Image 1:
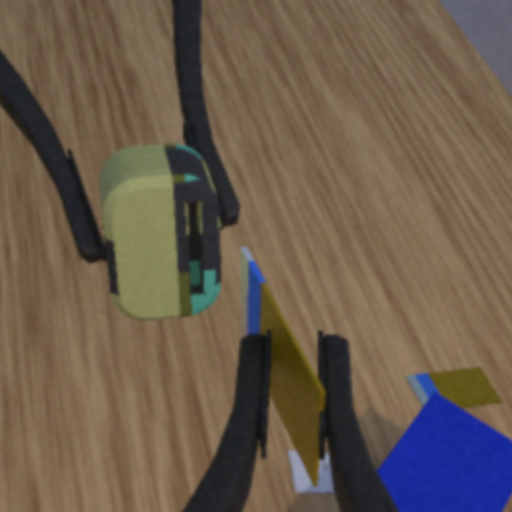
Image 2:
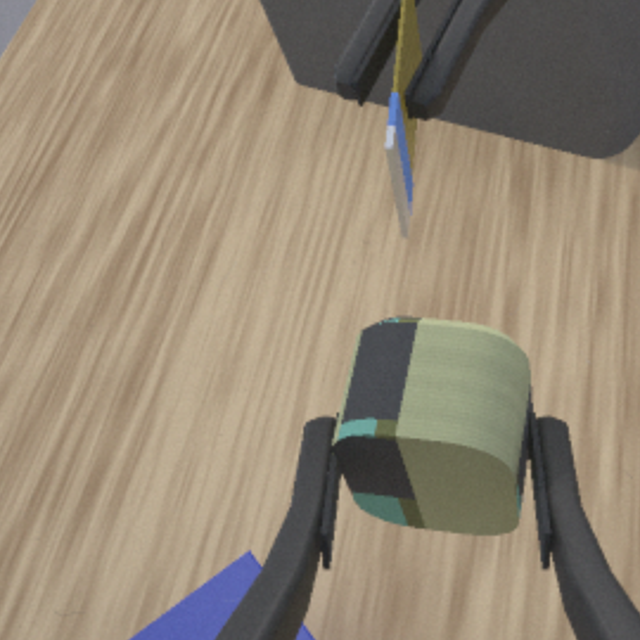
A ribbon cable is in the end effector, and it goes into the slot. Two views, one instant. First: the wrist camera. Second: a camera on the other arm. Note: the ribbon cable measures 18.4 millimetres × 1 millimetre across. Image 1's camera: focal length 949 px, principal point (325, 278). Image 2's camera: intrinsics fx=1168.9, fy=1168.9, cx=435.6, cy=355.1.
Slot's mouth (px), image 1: (195, 250)
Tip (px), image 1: (243, 293)
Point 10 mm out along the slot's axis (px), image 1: (202, 277)
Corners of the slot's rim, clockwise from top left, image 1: (187, 204), (199, 203), (203, 294), (191, 296)
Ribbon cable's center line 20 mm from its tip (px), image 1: (282, 369)
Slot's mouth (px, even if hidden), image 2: (406, 367)
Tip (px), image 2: (397, 195)
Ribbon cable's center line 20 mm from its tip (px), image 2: (407, 89)
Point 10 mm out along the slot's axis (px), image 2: (420, 300)
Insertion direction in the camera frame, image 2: [-0.17, 0.88, -0.45]
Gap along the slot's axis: 23.5 mm
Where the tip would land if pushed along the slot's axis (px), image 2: (363, 348)
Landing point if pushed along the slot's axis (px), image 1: (221, 228)
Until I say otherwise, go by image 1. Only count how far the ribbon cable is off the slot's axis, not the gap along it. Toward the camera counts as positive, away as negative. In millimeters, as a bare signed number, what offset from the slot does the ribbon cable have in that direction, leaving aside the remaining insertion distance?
3.0
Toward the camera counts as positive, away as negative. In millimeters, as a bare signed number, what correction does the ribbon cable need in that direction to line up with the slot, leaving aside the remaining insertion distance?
-3.0
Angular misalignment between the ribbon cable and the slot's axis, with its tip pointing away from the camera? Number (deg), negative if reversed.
-6.6
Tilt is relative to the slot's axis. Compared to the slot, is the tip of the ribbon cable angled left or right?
Left.
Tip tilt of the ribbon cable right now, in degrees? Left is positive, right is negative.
+5.6°
